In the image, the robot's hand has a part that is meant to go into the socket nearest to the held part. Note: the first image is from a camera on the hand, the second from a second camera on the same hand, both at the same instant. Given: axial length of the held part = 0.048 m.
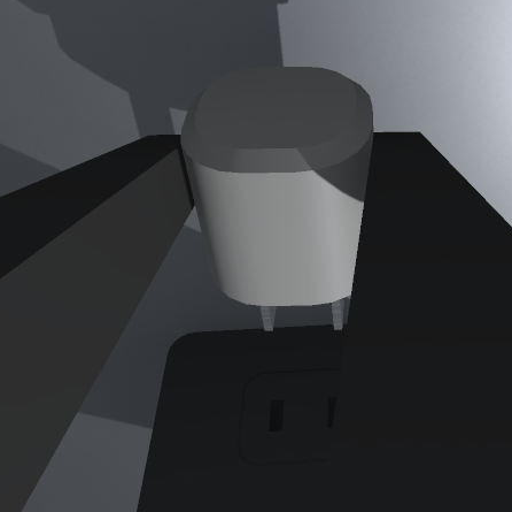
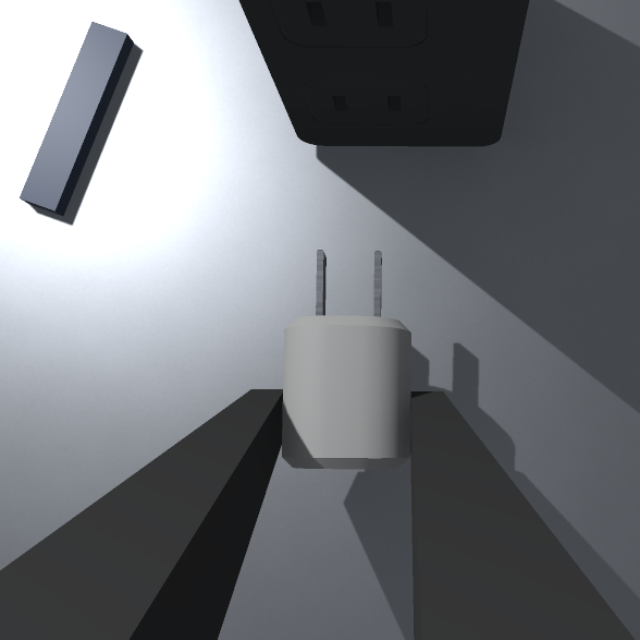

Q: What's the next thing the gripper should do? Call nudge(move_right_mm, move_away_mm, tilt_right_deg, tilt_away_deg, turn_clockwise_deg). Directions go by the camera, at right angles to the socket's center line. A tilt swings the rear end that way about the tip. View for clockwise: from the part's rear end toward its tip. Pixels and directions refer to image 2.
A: nudge(3.4, 2.8, 0, -1, -3)
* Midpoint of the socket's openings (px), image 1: (305, 413)
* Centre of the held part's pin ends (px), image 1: (305, 318)
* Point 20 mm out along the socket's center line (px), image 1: (297, 358)
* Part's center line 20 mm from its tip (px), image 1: (294, 241)
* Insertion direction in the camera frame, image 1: [0.00, 0.76, 0.65]
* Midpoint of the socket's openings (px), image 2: (367, 103)
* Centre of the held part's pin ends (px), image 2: (350, 253)
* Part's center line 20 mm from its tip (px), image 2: (348, 341)
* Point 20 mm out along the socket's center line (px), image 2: (366, 187)
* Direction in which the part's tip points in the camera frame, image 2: [0.01, -1.00, 0.06]
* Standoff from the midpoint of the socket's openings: 36.4 mm
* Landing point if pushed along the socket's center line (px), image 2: (352, 97)
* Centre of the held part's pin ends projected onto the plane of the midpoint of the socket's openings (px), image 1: (319, 425)
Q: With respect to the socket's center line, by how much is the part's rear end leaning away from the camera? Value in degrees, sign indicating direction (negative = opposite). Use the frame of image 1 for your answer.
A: 1
